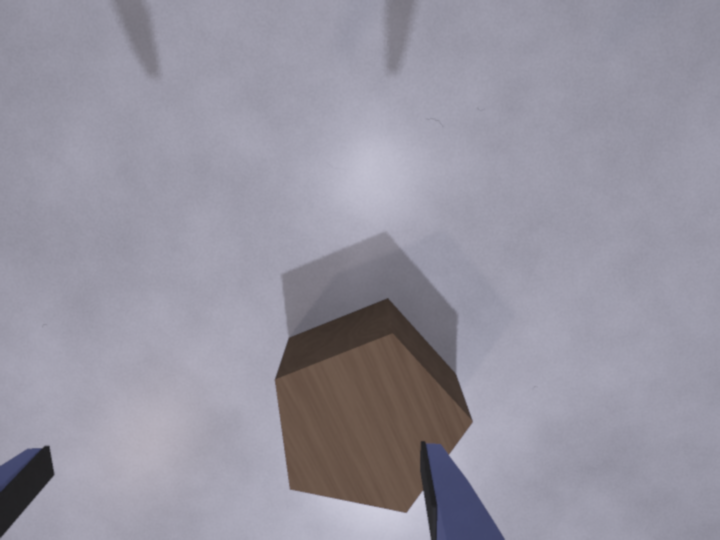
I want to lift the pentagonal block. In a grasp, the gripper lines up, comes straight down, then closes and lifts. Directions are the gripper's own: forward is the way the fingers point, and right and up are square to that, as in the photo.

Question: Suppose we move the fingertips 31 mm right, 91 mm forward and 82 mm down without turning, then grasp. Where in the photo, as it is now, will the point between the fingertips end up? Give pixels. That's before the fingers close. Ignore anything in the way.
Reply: (378, 506)

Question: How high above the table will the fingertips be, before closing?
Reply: 23 mm

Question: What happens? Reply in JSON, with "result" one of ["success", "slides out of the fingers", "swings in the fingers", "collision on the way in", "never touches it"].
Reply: {"result": "never touches it"}

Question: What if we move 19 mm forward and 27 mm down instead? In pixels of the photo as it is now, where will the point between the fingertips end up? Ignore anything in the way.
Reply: (259, 508)

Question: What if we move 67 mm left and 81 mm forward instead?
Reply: (89, 324)

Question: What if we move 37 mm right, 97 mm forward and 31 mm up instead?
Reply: (392, 221)
